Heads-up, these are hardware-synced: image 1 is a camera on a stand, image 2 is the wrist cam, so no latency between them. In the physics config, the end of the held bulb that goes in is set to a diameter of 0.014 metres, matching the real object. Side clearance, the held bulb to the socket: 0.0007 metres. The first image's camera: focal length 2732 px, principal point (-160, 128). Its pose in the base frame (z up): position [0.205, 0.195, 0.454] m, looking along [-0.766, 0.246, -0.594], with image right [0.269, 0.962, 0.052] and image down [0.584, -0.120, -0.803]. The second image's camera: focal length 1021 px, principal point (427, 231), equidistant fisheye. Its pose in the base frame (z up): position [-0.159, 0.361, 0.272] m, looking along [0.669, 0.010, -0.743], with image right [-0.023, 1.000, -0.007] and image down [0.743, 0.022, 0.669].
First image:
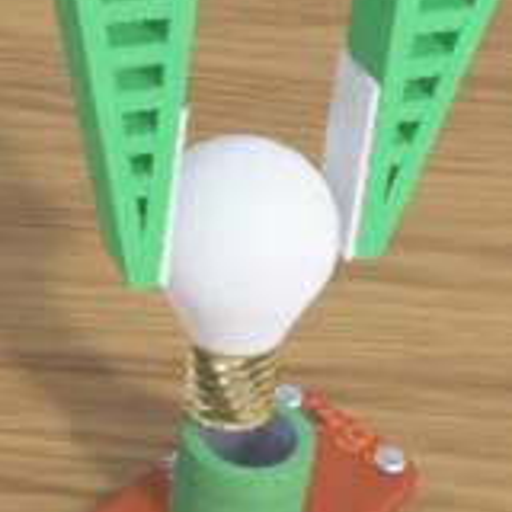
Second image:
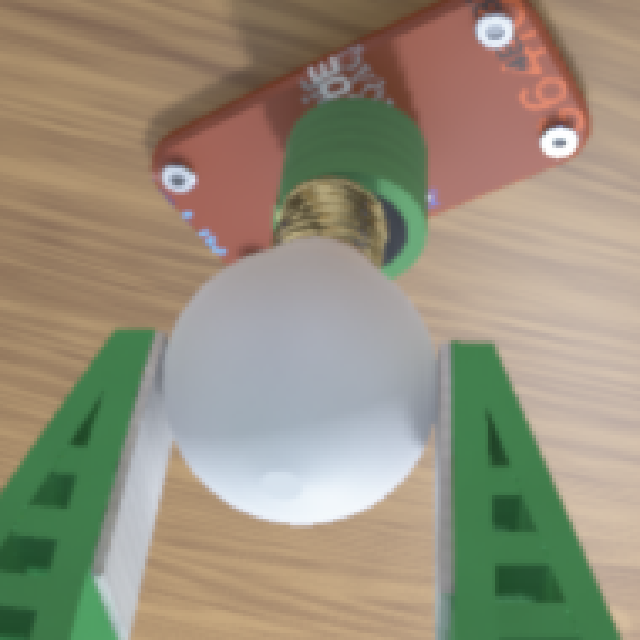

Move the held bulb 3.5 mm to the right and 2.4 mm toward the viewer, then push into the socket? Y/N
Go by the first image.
No. Tilt the held bulb's tail end 6° to the right and 7° toward the viewer, pivoting on its leading end. Then make that move, and guide it straight in.
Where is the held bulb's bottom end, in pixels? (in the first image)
(229, 407)
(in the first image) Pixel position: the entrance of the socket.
(248, 433)
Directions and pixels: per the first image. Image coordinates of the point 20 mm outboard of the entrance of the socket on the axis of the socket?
(267, 333)
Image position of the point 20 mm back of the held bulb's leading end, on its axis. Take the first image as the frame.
(236, 296)
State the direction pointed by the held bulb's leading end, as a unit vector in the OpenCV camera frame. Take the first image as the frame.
[0.02, 0.88, 0.48]
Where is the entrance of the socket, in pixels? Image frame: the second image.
(349, 232)
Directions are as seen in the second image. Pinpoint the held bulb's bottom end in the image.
(332, 221)
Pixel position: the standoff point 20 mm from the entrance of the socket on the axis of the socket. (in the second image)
(338, 346)
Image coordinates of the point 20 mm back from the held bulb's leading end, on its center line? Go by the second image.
(313, 318)
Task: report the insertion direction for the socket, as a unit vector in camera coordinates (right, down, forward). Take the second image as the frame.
[0.01, -0.67, 0.74]
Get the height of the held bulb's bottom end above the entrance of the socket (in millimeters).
2.2
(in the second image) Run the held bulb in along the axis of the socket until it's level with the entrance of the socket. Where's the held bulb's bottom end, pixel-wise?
(334, 209)
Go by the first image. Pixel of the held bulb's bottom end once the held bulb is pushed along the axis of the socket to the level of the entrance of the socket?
(227, 418)
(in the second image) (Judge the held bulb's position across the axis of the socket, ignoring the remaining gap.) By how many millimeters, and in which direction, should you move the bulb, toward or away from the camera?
3.6 mm away from the camera
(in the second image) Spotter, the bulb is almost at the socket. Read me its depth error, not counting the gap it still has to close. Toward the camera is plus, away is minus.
+3.6 mm
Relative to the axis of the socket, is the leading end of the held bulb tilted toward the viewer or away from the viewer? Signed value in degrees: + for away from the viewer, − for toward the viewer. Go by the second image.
8
